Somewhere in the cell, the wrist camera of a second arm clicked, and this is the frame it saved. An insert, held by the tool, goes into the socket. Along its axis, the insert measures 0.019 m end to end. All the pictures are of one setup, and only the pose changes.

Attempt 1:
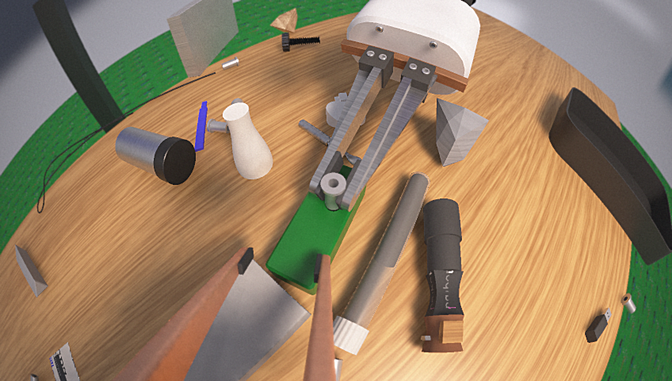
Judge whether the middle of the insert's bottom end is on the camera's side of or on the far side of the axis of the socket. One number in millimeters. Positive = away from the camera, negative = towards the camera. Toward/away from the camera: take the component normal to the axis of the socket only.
0.0

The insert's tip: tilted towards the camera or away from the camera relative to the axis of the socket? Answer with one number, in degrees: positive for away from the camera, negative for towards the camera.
0
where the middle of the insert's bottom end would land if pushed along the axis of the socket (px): (333,203)

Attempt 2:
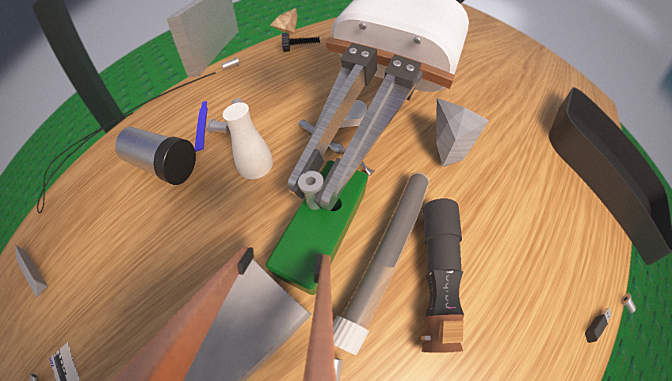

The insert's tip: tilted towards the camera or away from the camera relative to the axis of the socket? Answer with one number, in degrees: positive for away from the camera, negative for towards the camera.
-3
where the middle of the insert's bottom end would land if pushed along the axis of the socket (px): (315,204)
